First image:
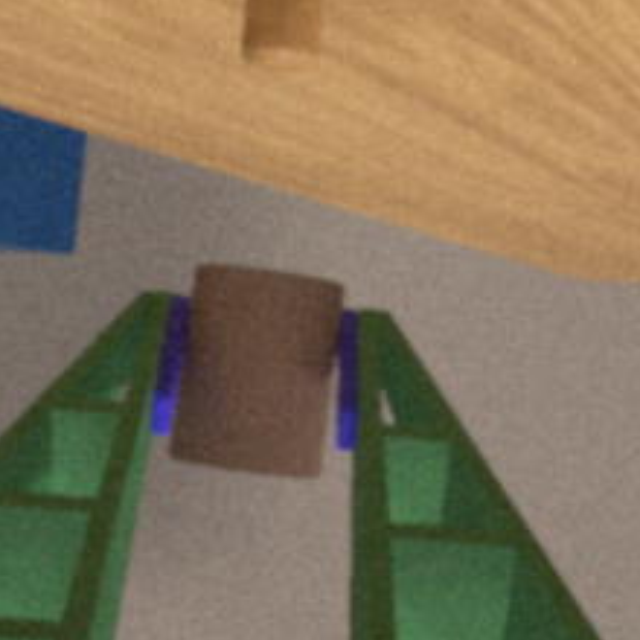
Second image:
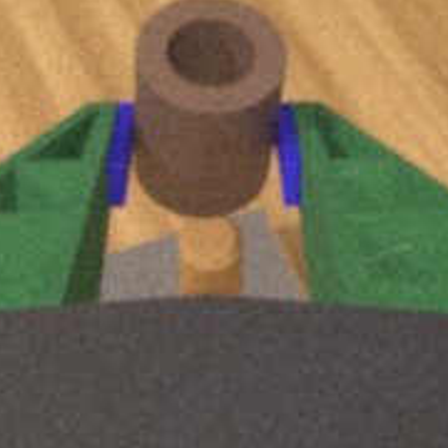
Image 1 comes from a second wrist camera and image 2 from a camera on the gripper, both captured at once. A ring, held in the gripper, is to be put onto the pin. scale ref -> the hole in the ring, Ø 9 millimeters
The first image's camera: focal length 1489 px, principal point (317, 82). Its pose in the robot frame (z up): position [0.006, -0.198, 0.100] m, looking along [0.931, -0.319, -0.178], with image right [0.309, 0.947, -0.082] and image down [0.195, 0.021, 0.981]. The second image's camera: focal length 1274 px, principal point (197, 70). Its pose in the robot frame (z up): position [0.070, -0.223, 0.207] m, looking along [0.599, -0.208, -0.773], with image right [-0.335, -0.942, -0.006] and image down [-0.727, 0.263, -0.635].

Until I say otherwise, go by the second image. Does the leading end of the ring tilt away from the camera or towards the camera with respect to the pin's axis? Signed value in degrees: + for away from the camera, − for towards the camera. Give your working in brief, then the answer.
Leading end at (201, 162)
10 mm back along its center line: (206, 106)
If it were straight, that would be at (201, 106)
The difference has a component of 0.0 px away from the camera
At about 7.58 px/mm, that's 0.0 / 7.58 = 0.0 mm
Its rear end leans asin(0.0 / 10) = 0° that way
=> 0
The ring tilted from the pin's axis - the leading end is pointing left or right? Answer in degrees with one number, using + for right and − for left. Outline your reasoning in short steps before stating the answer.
Leading end at (201, 162)
10 mm back along its center line: (206, 106)
If it were straight, that would be at (201, 106)
The difference has a component of 5.1 px right
At about 9.59 px/mm, that's 5.1 / 9.59 = 0.5 mm
Its rear end leans asin(0.5 / 10) = 3° that way, so its leading end points left
=> -3
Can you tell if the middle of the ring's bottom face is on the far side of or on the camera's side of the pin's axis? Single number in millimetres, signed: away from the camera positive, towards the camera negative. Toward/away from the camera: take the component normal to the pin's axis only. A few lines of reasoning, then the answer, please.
The second image: leading end at (201, 162), pin at (211, 237)
The first image: leading end at (271, 274), pin at (279, 67)
Let g be the gap along the axis, d the offset away from the second image's camera, and s the offset to the right in the second image
s ≈ -1.1 mm
In the second image it looks 8.2 mm out along the axis: 0.53 g + 0.85 d + 0.01 s = 8.2
In the first image it looks 20.7 mm out along the axis: 0.98 g + 0.19 d = 20.7
Solving: g = 21.9 mm, d = -4.0 mm
=> -4.0
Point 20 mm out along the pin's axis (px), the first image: (262, 256)
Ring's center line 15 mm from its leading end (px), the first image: (249, 426)
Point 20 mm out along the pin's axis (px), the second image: (211, 143)
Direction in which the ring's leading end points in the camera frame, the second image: [-0.05, 0.63, 0.77]
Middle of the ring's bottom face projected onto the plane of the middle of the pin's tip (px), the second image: (202, 264)
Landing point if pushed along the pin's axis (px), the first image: (289, 60)
